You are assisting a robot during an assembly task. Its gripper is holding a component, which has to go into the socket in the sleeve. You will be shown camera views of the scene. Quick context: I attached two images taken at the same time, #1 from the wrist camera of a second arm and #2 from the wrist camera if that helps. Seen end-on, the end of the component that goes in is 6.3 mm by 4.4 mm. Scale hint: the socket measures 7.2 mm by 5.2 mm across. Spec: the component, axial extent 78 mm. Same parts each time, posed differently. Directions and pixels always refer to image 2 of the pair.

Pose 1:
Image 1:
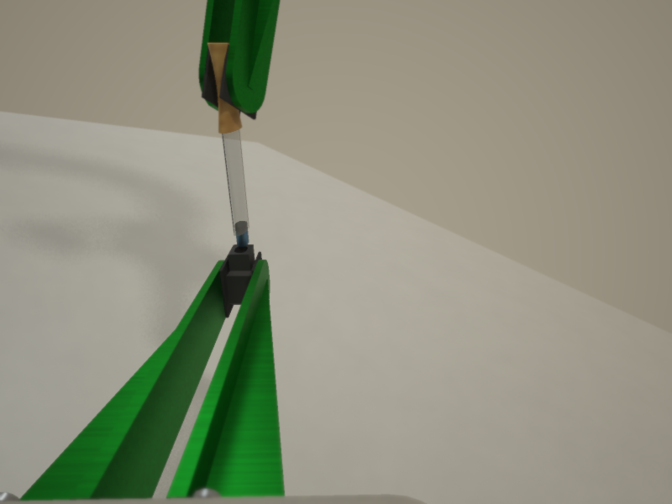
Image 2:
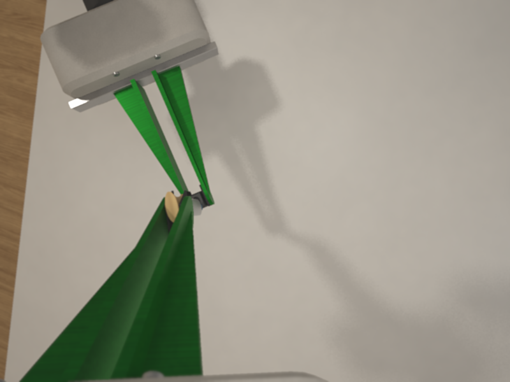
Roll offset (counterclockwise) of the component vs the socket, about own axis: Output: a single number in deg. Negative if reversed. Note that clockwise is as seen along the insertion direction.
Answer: -11

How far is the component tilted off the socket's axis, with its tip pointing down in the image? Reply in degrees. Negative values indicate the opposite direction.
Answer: +3

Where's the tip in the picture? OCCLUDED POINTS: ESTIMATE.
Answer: (199, 207)

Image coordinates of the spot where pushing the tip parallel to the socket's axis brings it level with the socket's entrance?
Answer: (199, 207)

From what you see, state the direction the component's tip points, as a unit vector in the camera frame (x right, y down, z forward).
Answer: [0.01, 0.06, 1.00]

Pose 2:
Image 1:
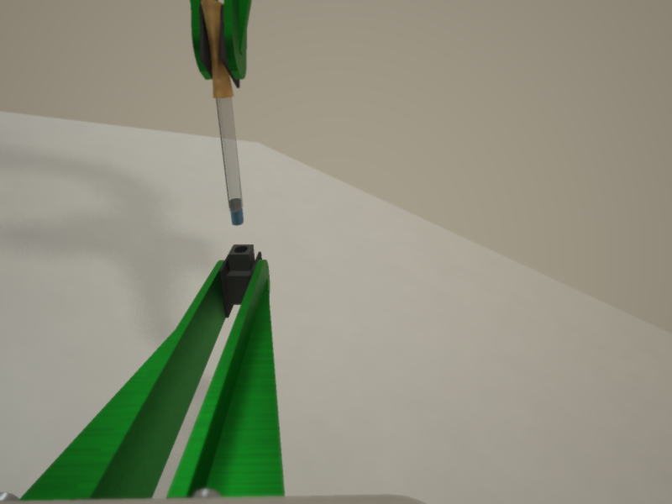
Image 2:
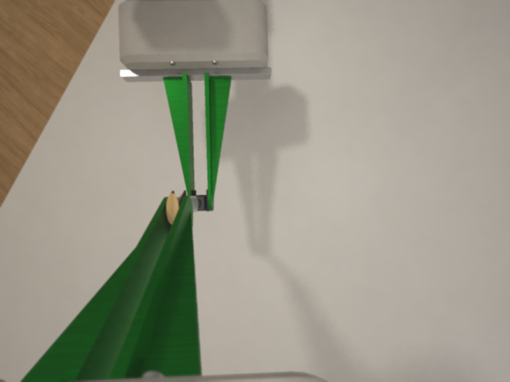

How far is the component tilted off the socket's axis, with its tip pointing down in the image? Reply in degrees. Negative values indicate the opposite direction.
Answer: 0

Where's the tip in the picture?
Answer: (196, 203)

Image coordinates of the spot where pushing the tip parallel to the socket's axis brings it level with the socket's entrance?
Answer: (198, 203)

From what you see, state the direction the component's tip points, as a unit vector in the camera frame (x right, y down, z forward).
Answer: [-0.03, 0.01, 1.00]

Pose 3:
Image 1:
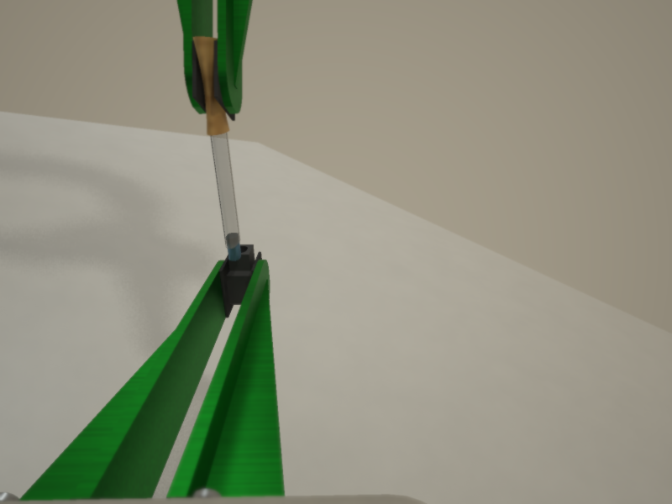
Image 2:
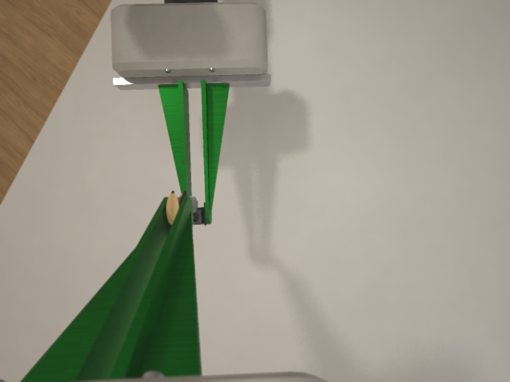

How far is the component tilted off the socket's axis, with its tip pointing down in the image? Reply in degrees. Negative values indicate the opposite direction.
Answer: 0

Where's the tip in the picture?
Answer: (195, 203)

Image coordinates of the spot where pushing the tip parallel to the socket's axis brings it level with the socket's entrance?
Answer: (195, 203)

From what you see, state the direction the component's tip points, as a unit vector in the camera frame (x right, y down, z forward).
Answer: [-0.04, 0.01, 1.00]

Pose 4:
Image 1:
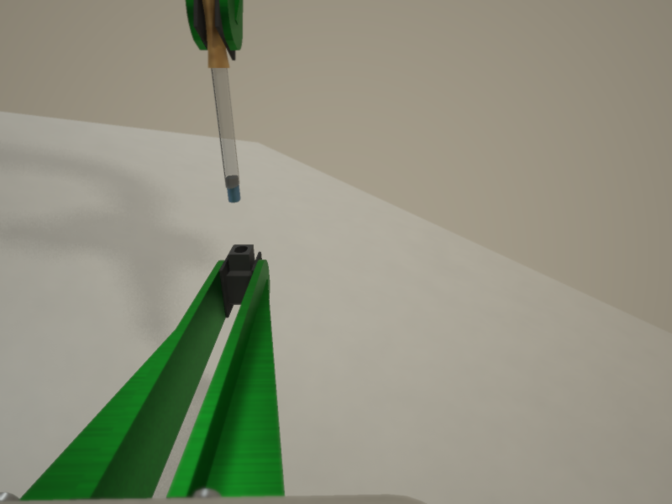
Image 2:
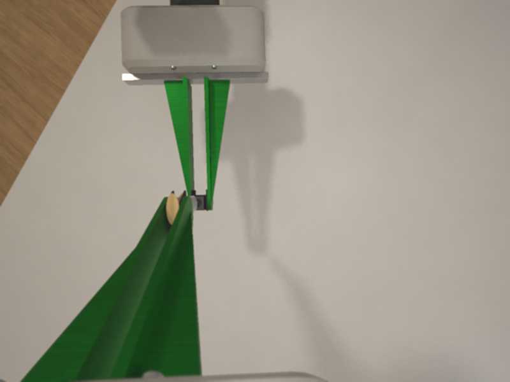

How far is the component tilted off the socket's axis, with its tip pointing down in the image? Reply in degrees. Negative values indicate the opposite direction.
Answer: 0

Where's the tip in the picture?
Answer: (194, 203)

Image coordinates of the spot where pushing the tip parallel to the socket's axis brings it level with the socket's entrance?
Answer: (198, 202)

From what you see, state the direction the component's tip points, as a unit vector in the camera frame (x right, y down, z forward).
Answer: [-0.04, 0.00, 1.00]

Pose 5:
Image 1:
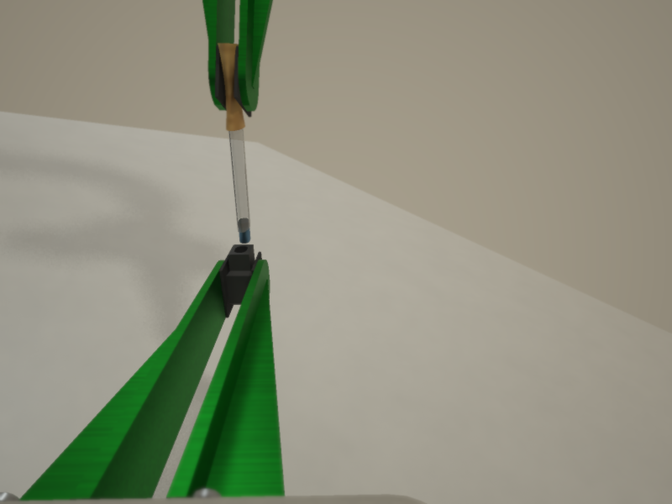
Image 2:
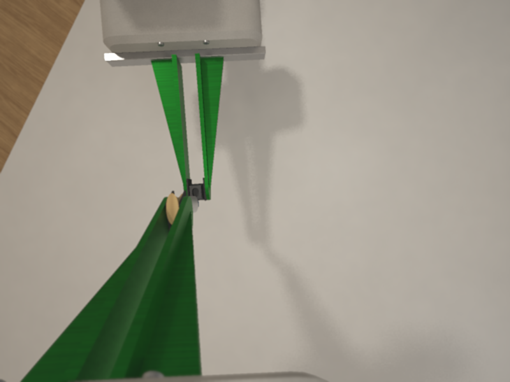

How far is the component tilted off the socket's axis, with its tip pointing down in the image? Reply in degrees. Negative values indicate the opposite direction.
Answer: +2

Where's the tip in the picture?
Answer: (196, 203)

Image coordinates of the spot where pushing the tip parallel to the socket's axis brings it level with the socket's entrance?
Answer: (196, 203)

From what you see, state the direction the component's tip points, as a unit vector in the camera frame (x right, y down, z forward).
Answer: [-0.03, 0.01, 1.00]

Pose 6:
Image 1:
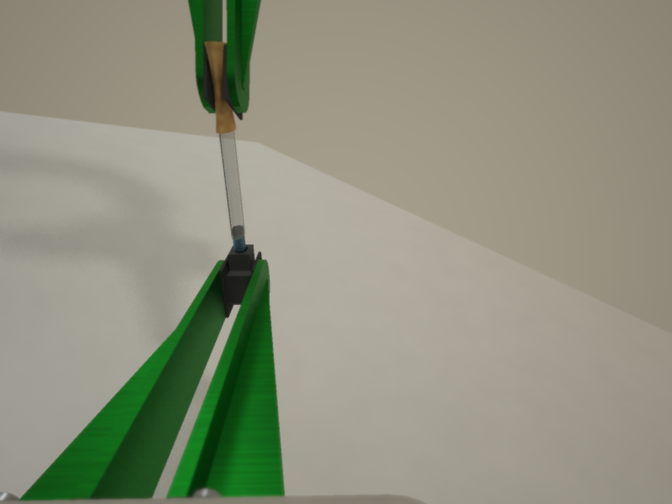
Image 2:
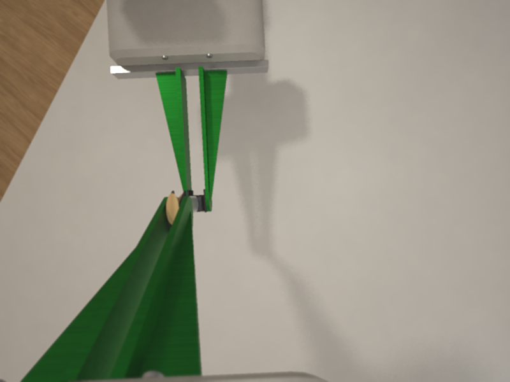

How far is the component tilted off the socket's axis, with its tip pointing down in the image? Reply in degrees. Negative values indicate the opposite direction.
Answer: 0

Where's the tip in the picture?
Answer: (196, 203)

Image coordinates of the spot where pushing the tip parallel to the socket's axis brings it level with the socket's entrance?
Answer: (196, 203)

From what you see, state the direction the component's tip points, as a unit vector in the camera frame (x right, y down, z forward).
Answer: [-0.03, 0.01, 1.00]
